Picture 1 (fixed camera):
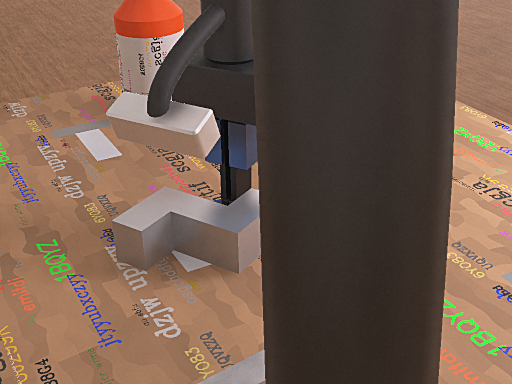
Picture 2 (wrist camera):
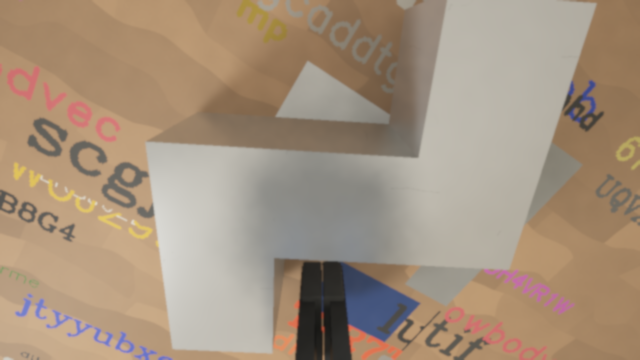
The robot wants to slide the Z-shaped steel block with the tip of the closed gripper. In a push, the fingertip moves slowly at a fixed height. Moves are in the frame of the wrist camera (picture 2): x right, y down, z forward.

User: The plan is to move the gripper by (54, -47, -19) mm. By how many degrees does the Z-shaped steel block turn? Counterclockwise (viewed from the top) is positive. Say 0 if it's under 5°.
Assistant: 27

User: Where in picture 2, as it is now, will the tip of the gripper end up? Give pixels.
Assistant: (502, 154)

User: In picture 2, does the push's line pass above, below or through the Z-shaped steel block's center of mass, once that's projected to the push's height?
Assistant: Below it
